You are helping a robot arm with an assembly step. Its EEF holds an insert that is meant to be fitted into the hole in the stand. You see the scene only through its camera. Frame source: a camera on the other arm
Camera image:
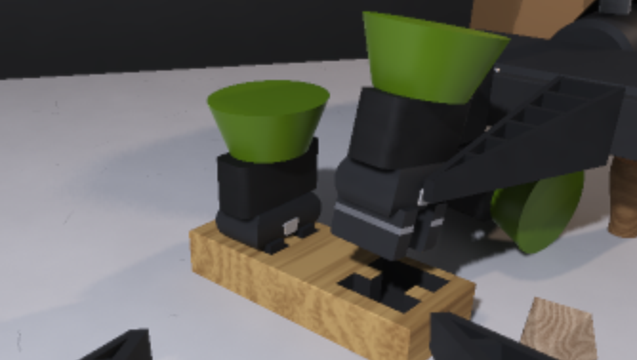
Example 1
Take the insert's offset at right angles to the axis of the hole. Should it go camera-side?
No.
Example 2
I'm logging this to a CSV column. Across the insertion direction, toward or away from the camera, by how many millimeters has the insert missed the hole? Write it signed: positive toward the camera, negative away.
7
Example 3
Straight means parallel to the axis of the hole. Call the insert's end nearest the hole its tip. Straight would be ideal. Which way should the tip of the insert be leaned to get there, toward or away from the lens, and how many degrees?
Away from the lens, 9°
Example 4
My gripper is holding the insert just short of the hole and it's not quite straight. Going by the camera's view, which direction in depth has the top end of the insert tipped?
Away from the camera
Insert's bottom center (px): (382, 241)
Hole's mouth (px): (393, 282)
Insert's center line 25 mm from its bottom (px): (398, 177)
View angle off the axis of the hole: 60 degrees
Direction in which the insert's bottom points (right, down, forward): [-0.16, 0.88, 0.46]
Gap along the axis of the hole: 21 mm
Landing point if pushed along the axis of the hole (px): (377, 290)
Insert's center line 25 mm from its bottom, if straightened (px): (388, 179)
